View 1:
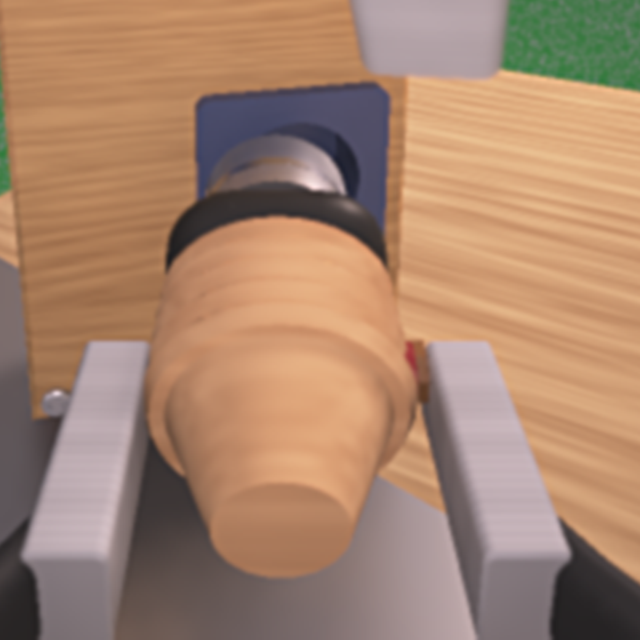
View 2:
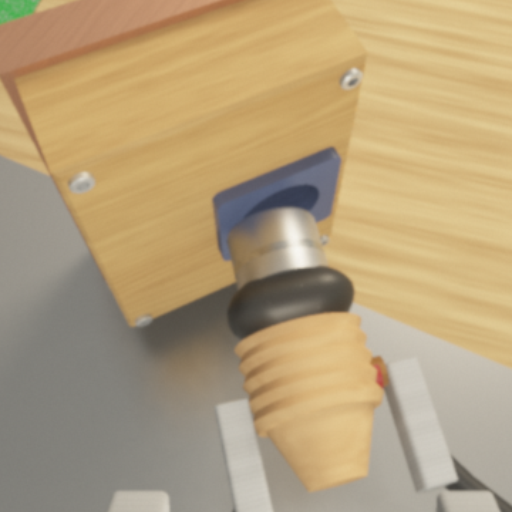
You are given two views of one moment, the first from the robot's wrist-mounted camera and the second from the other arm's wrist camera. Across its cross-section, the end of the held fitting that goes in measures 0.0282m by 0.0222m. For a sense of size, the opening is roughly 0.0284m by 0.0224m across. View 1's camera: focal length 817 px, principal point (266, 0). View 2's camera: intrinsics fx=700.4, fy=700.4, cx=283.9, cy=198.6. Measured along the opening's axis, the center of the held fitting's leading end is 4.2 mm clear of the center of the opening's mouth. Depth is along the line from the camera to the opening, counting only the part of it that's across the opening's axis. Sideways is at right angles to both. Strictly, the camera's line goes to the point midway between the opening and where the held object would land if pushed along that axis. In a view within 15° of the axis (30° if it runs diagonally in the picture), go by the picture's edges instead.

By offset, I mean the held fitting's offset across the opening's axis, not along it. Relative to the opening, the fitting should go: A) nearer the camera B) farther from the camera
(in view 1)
B
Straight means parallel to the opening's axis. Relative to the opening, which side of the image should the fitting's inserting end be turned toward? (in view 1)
Left
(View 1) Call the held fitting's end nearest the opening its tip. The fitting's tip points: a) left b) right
b
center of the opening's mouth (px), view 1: (295, 185)
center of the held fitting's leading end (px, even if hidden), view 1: (274, 195)
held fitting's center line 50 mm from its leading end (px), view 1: (278, 367)
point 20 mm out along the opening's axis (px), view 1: (321, 236)
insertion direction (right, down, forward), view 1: [-0.21, -0.26, 0.94]
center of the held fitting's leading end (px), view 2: (270, 228)
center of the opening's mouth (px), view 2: (279, 212)
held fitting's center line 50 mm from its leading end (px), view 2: (311, 385)
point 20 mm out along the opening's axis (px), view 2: (308, 264)
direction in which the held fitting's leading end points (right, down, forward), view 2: [-0.24, -0.86, 0.46]
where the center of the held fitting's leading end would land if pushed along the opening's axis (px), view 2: (264, 217)
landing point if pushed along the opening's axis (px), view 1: (270, 185)
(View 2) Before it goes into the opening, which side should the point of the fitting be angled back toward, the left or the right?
It should be angled back toward the left.
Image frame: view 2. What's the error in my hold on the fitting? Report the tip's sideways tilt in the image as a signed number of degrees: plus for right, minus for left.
12°
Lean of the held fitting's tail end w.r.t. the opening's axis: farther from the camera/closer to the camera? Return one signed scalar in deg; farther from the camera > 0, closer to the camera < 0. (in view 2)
-3
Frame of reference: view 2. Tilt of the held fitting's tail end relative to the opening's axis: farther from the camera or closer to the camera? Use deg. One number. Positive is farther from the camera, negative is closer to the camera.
-3
